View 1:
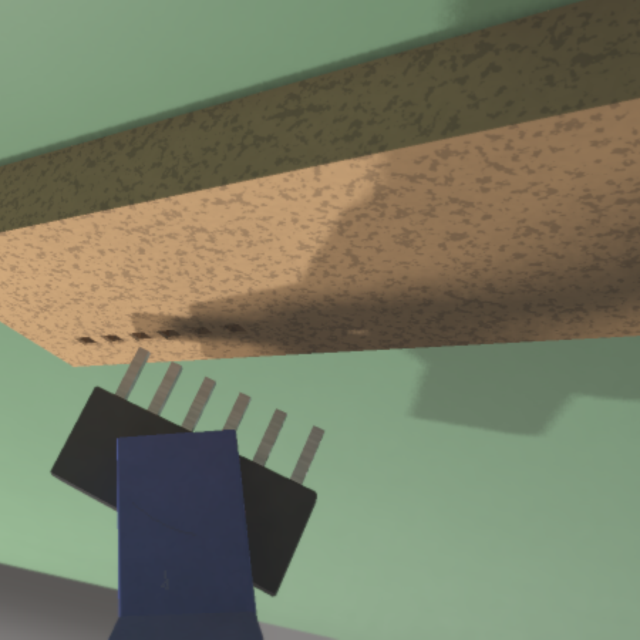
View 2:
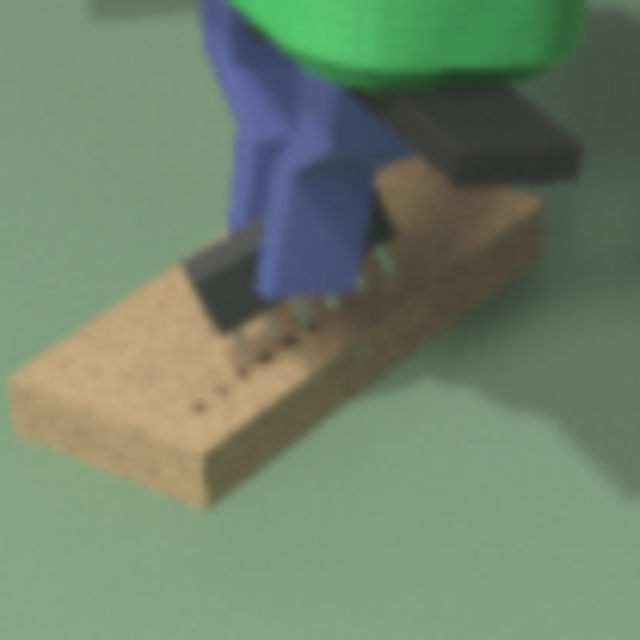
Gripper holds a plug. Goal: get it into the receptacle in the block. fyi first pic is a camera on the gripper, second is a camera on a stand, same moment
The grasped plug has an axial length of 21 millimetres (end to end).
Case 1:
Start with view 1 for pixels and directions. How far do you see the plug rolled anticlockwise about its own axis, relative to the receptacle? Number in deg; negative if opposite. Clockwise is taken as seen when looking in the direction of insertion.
-27

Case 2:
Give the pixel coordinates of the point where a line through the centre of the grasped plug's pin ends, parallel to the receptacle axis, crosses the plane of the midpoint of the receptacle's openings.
(234, 346)

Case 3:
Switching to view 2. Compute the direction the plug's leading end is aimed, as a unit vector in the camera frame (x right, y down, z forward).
[0.18, 0.75, 0.64]

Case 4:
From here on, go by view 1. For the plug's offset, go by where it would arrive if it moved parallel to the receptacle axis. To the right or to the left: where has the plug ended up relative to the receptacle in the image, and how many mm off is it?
To the right, 11.0 mm

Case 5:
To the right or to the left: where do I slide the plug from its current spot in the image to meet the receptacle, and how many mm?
To the left, 11.0 mm

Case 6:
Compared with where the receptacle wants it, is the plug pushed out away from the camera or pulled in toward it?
Pulled in

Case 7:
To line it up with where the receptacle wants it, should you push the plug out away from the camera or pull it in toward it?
Push out

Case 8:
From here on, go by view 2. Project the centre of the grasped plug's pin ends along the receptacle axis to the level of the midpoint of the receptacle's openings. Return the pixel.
(322, 344)

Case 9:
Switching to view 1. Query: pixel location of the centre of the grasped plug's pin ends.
(228, 387)

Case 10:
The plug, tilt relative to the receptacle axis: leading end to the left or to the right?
right

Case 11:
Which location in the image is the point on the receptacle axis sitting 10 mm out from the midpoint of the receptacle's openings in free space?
(142, 403)

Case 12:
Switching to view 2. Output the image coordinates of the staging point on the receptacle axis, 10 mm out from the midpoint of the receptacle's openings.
(251, 311)

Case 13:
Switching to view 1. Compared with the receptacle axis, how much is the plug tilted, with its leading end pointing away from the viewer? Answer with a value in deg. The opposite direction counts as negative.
-7

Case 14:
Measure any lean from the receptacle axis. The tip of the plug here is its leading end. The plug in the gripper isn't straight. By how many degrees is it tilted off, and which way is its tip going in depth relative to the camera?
7°, tip toward the camera

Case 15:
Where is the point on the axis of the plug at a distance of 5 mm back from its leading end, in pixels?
(212, 421)

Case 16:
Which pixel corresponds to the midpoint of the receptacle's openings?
(155, 336)

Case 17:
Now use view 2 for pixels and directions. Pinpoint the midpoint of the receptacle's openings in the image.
(256, 365)

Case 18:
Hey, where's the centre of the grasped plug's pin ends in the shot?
(319, 311)
